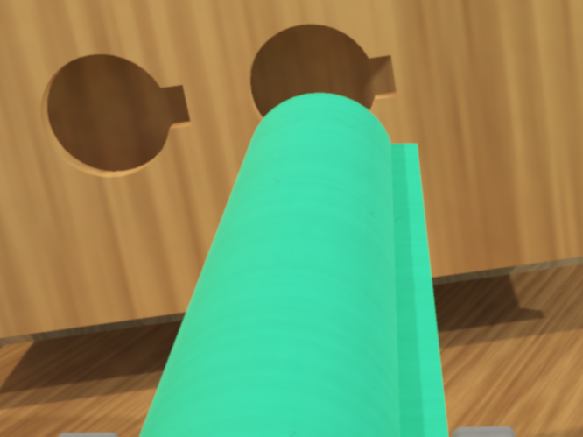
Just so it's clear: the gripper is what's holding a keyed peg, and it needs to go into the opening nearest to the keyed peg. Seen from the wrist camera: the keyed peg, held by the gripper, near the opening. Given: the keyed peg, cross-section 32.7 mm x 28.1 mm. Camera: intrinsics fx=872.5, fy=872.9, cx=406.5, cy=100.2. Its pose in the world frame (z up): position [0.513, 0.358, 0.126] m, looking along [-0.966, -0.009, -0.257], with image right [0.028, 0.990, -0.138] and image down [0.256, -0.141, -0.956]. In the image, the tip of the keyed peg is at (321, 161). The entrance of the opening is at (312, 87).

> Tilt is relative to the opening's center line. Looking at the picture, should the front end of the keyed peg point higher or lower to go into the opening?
lower

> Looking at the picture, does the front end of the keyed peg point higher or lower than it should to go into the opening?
higher

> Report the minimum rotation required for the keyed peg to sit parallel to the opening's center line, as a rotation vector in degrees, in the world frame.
[0, -4, 1]

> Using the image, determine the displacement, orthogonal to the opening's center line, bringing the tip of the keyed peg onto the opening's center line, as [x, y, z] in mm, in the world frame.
[0.0, -4.6, 4.3]

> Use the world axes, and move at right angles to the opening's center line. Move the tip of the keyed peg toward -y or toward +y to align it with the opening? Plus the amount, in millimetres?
-y, 4.6 mm

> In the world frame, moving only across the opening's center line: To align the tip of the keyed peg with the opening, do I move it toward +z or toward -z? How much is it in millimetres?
+z, 4.3 mm

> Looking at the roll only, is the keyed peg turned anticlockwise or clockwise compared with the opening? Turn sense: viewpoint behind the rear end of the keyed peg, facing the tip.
clockwise

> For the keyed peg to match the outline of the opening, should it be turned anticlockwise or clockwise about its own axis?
anticlockwise

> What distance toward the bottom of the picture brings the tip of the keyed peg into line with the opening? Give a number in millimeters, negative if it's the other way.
-3.6

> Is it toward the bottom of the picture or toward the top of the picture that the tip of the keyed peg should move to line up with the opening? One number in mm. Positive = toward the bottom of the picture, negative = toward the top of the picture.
-3.6

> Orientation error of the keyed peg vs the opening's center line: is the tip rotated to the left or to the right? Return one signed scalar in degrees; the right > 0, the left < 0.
0
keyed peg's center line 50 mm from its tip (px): (298, 302)
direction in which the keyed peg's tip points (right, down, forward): [-0.03, -0.33, 0.94]

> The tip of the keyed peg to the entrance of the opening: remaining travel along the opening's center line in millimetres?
Can't tell exactly when looking along the axis: roughly 26 to 49 mm. A look from the side would settle it.
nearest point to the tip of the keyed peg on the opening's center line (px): (293, 144)
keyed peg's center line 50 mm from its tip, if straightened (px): (297, 278)
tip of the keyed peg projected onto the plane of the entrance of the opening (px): (333, 101)
